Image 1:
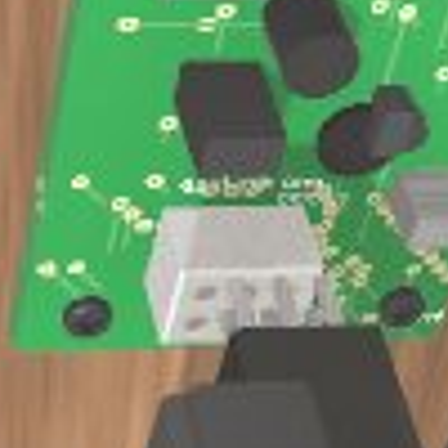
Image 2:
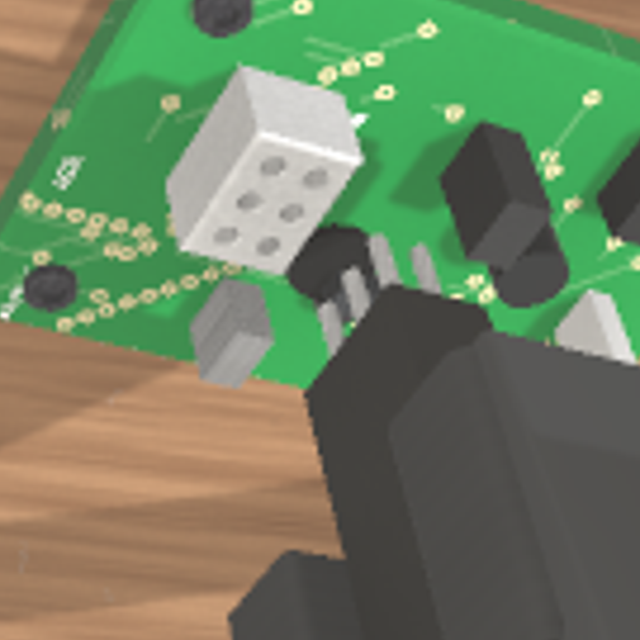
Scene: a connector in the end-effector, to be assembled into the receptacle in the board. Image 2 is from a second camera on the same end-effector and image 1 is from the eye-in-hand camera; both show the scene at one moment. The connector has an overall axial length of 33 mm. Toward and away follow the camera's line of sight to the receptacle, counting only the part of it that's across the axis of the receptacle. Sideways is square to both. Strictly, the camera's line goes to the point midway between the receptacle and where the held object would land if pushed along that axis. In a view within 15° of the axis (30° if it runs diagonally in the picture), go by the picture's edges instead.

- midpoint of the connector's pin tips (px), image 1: (273, 297)
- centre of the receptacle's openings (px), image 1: (242, 309)
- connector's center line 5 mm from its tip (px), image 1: (288, 346)
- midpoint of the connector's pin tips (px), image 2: (372, 280)
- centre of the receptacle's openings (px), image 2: (271, 209)
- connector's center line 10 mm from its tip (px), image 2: (405, 387)
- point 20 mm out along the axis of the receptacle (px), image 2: (326, 426)
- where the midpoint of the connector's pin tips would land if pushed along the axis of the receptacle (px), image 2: (356, 227)
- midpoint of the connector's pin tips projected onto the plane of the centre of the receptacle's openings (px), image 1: (257, 248)
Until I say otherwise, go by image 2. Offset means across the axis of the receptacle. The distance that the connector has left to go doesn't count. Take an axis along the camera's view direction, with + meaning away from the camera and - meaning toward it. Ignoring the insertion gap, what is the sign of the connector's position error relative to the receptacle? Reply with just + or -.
+
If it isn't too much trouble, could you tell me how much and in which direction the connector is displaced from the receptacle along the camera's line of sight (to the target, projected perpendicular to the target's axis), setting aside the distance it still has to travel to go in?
4 mm away from the camera
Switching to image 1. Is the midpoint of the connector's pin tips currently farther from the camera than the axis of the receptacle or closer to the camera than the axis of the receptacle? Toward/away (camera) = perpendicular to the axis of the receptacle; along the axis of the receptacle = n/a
closer
